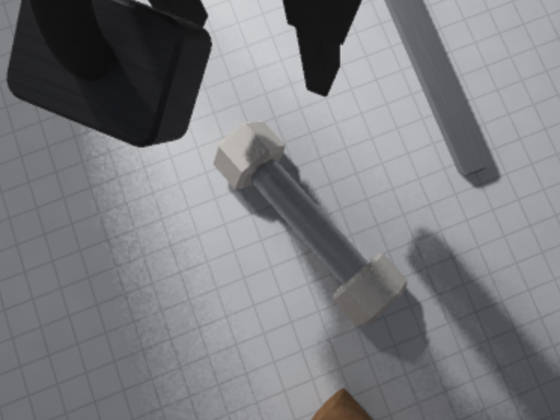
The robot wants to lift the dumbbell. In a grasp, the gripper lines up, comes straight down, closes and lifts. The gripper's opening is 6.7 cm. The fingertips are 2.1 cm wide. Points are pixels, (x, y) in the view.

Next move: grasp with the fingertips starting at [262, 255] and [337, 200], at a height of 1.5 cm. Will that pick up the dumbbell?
Yes
